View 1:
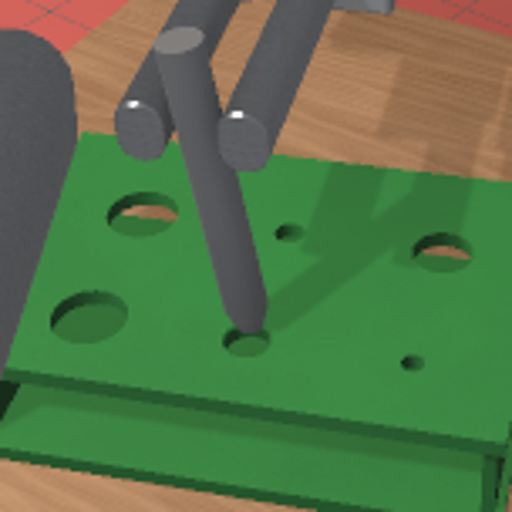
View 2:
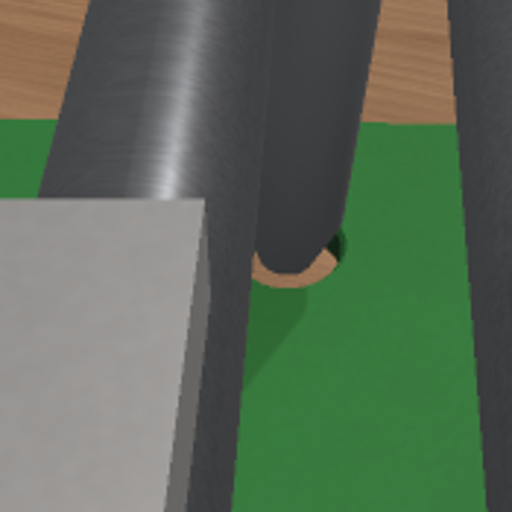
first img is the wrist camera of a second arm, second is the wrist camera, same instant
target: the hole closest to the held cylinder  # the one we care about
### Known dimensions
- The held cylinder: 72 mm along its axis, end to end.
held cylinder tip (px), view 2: (285, 254)
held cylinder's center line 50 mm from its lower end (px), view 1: (203, 136)
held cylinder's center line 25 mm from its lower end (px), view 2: (317, 47)

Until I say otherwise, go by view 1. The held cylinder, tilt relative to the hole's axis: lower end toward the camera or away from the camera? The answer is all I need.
toward
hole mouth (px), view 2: (289, 245)
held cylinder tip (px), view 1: (251, 325)

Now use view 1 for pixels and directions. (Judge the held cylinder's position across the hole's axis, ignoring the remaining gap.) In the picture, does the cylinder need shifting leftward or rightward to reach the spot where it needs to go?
It needs shifting leftward.

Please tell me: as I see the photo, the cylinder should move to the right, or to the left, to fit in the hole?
To the left

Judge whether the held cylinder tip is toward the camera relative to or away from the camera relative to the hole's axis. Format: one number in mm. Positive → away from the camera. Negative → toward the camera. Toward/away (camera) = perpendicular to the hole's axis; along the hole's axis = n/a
2.5

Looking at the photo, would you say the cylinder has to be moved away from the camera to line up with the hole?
No
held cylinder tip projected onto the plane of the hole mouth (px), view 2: (286, 266)

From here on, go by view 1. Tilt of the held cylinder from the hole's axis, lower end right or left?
right

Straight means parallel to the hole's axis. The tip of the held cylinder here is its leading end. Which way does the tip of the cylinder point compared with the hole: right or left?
Right
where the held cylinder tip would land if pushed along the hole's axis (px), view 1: (251, 330)
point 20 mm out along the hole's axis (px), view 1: (241, 269)
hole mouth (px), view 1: (247, 339)
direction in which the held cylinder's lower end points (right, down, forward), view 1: [0.16, 0.79, 0.59]

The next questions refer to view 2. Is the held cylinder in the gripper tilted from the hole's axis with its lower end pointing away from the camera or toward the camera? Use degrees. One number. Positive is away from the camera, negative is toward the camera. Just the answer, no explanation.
1
